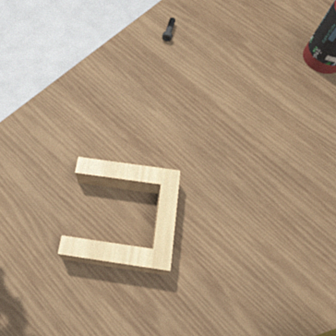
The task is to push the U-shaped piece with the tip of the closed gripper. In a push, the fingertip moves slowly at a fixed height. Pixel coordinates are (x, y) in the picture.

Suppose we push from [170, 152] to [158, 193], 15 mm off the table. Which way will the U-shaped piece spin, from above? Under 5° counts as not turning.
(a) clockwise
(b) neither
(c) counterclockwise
a
